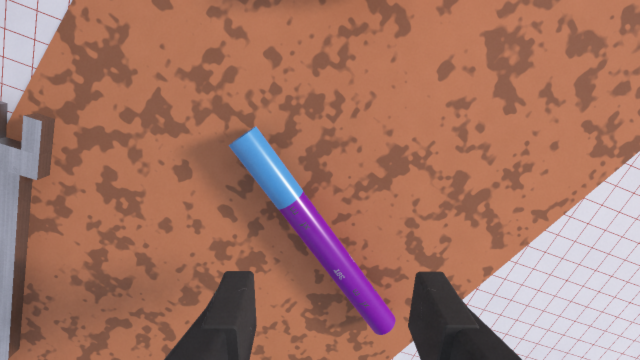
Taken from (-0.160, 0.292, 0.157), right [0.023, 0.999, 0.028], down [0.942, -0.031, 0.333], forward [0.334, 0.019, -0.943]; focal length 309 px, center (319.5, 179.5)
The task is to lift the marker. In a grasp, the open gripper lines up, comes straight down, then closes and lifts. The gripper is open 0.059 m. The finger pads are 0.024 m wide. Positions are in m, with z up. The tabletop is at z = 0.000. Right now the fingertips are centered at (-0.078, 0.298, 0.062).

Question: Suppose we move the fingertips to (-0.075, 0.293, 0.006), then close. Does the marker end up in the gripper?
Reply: Yes

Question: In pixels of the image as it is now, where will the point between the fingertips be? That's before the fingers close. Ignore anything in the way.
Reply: (317, 233)

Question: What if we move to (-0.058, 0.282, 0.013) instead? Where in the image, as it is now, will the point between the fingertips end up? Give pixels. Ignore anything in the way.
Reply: (298, 267)

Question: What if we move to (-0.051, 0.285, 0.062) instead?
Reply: (301, 354)

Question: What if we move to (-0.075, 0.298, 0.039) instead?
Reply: (330, 268)

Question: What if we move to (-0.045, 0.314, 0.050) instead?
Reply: (367, 337)
